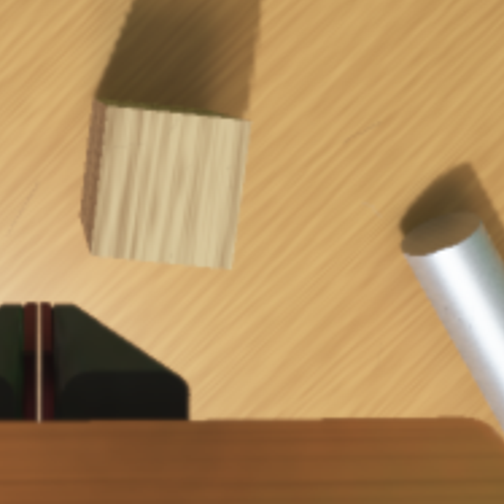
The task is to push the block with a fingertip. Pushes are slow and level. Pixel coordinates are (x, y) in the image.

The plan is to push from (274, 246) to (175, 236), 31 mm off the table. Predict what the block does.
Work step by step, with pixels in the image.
In the image, it goes mostly left.
The center of mass is at (154, 174). Projected to the push's height, it's at (158, 177).
The push's line passes below the center of mass.
Pushing left, below the center of mass, turns it clockwise.
Answer: It slides, and turns clockwise by about 30° (seen from above).
